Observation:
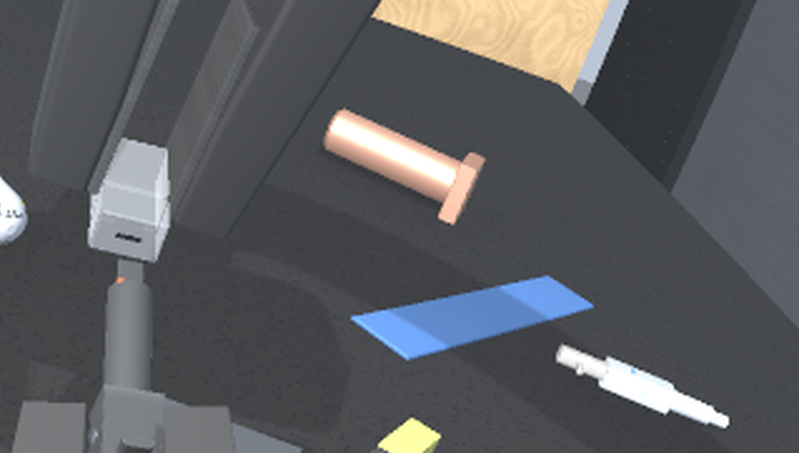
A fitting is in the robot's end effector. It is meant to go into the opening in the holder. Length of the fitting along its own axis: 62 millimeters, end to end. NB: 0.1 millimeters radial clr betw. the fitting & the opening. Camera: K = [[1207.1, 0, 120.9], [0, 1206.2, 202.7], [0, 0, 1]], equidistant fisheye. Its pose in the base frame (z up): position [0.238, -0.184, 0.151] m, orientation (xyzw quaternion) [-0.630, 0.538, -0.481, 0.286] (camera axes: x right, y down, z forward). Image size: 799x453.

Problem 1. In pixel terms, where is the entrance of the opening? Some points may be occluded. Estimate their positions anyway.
(128, 237)
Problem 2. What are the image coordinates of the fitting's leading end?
(130, 262)
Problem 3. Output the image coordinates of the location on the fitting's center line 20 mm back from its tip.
(127, 371)
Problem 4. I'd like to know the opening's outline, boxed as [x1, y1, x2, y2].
[114, 232, 142, 243]
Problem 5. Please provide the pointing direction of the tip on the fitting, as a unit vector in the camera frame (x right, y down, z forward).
[0.03, -0.74, 0.67]
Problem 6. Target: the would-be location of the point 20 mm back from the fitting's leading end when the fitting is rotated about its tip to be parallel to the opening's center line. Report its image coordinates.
(129, 349)
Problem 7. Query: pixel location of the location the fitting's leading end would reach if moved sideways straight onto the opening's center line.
(128, 251)
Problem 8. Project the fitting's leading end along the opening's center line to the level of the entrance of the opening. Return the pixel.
(130, 248)
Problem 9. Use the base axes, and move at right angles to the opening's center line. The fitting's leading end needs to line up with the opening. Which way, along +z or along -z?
+z
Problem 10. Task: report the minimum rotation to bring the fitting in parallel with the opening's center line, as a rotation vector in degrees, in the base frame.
[1, 13, -3]
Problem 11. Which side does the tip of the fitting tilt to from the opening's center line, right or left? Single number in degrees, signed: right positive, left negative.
0.5
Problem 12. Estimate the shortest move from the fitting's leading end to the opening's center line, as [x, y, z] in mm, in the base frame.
[-0.4, 1.0, 1.9]
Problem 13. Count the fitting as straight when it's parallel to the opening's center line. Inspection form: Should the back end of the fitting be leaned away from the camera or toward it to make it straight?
The back end should be leaned 13.4° toward the camera.
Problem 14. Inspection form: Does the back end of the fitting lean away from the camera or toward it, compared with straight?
The back end leans 13.4° away from the camera.
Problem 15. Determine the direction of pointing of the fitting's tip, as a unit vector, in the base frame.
[0.91, 0.06, 0.41]
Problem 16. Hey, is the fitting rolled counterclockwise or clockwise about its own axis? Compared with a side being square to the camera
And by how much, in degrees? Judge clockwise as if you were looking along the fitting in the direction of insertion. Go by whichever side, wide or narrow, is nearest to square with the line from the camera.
Can't tell exactly from this view: probably between 19.0 degrees clockwise and 9.0 degrees counterclockwise. A closer look or another angle would help.
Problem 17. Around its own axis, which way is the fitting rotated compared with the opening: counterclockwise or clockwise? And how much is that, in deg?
Unclear from this view: somewhere between 16.0 degrees clockwise and 12.0 degrees counterclockwise. I'd look again from closer, or from another side.
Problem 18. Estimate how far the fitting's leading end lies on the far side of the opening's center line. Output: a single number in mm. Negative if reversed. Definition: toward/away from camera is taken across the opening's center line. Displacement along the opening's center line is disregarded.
2.1
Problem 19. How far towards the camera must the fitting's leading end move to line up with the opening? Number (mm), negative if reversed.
2.1
